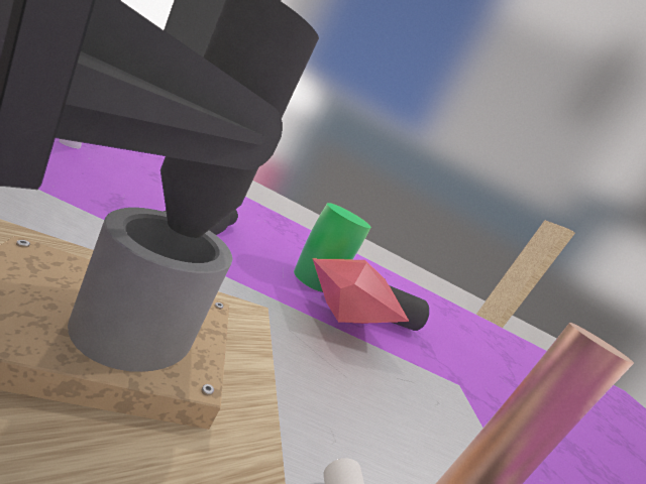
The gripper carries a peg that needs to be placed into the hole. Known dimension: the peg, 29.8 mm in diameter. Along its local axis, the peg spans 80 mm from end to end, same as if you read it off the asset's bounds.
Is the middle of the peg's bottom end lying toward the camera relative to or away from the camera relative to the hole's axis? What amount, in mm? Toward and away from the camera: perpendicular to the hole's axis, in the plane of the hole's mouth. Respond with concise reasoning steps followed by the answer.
Lower end at [185, 228], hole at [174, 237]
Gap along the axis ≈ 0.1 mm
Pushed straight in, it lands at [185, 229]
Its miss has a component of 11.2 px away from the camera
Scale that way ≈ 1.1 px/mm
Offset = 11.2 / 1.1 = 10.2 mm
Answer: away, 10.2 mm
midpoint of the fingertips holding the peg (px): [242, 125]
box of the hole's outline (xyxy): [126, 215, 216, 261]
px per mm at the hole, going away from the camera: 1.2
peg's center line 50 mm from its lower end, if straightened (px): [239, 102]
